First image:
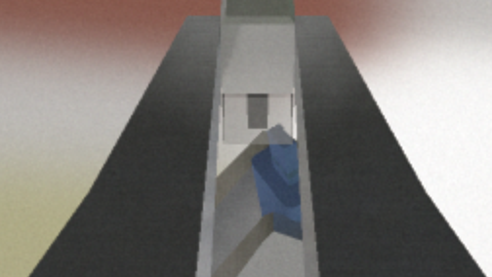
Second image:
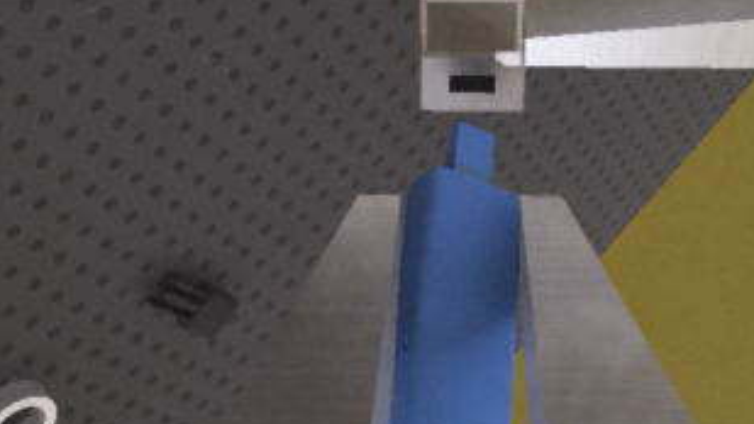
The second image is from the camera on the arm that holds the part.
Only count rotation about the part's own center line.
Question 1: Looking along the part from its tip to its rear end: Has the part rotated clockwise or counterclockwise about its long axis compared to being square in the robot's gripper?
Counterclockwise
